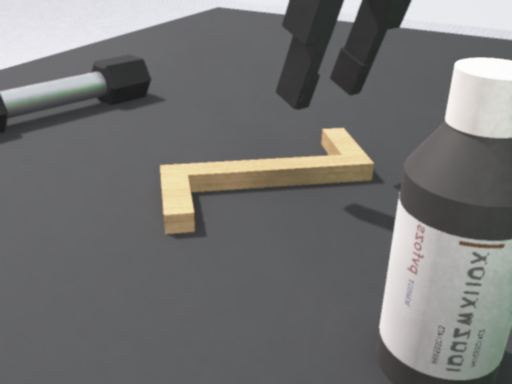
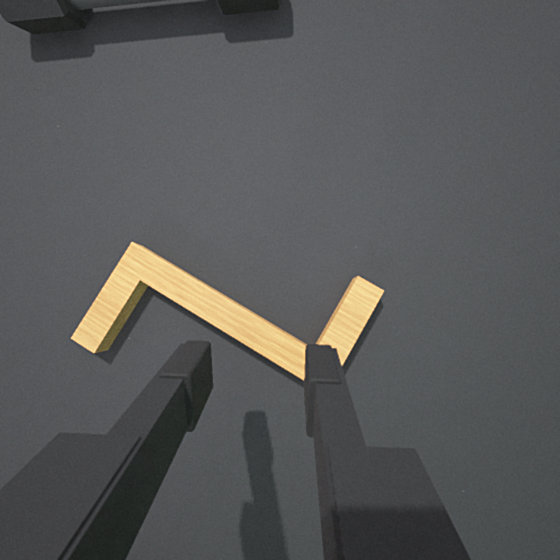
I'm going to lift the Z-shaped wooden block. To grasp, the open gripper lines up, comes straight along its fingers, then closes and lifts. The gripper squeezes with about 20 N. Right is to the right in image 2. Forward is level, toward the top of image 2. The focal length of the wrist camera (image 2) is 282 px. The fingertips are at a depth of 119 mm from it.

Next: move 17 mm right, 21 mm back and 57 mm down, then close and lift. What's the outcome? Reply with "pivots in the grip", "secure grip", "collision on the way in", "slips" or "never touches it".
collision on the way in
